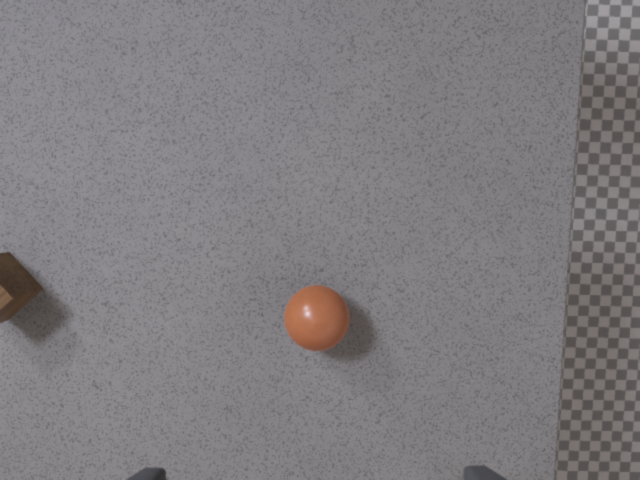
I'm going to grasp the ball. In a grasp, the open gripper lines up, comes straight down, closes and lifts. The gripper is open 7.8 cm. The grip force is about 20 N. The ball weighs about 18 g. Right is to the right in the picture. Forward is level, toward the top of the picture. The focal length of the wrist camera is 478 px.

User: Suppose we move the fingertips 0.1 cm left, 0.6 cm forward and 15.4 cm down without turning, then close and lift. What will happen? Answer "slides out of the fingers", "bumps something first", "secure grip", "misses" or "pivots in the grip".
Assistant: secure grip
